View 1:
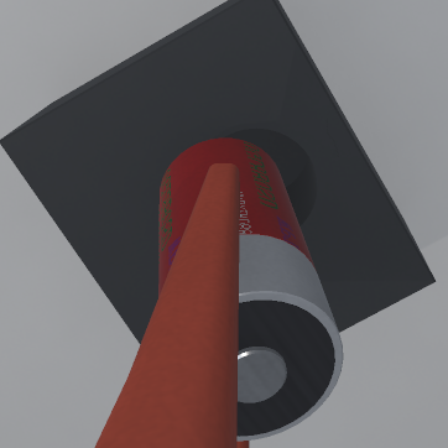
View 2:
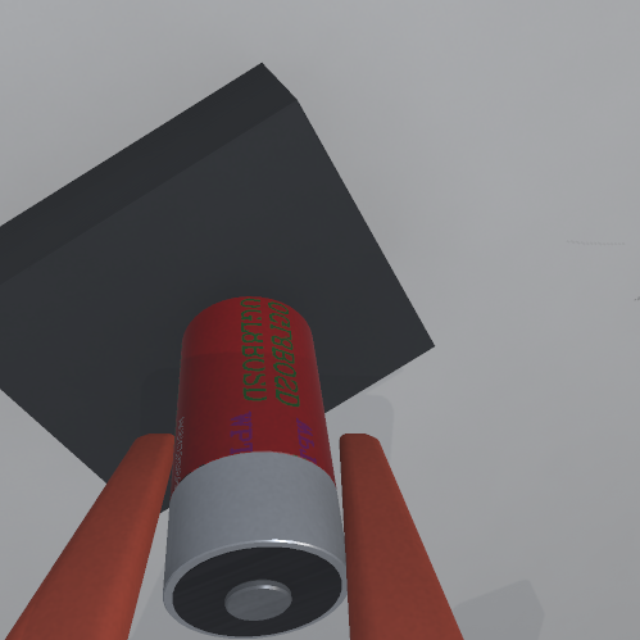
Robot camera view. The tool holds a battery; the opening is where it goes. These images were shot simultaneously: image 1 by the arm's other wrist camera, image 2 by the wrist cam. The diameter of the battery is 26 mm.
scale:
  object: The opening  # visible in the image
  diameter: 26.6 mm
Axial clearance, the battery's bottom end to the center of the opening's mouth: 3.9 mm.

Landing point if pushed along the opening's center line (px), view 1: (223, 186)
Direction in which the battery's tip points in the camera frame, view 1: [-0.17, -0.33, 0.93]
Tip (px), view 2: (247, 345)
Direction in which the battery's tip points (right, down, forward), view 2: [-0.11, -0.58, 0.81]
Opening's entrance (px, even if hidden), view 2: (244, 364)
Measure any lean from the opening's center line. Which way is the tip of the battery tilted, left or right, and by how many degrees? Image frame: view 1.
Left, 9 degrees
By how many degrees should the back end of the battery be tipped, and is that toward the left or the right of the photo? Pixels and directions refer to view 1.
9°, toward the left.
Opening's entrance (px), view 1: (256, 187)
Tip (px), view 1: (221, 193)
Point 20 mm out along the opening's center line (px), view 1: (255, 226)
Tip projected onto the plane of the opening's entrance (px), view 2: (244, 335)
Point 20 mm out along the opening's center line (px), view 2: (262, 428)
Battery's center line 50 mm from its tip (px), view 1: (253, 371)
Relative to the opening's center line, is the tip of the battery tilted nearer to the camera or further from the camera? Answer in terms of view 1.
Nearer
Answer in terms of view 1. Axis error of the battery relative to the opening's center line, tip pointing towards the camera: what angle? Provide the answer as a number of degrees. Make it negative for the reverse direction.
7
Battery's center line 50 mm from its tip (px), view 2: (258, 595)
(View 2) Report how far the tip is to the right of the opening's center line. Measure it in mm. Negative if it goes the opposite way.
2
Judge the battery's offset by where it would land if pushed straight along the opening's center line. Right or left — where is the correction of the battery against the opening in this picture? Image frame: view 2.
Left
